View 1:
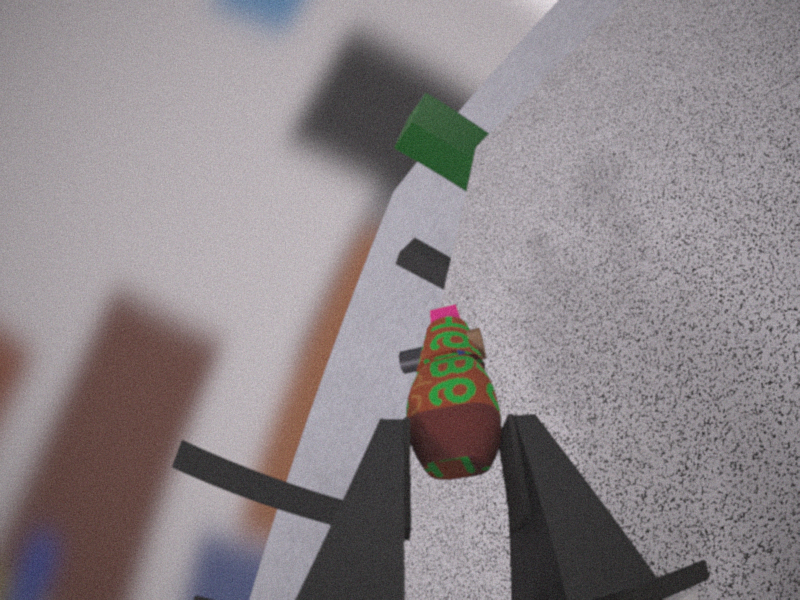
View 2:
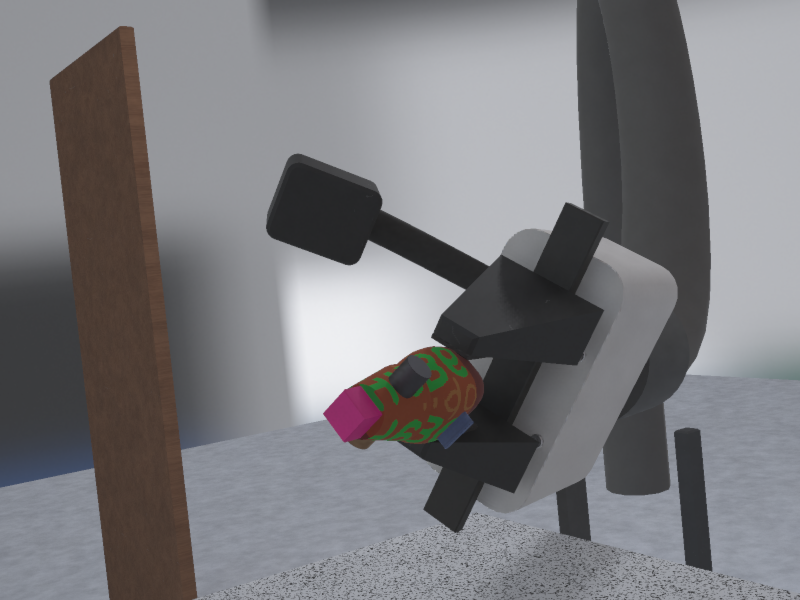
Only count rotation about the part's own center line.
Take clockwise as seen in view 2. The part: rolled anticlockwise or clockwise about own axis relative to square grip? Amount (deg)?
19.9° clockwise

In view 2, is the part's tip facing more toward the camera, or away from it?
toward

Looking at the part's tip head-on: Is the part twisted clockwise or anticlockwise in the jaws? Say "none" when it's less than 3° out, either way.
clockwise

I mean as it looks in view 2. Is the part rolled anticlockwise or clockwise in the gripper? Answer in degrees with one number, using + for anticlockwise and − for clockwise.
-19.9

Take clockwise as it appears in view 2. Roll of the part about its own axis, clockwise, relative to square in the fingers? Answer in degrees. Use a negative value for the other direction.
19.9
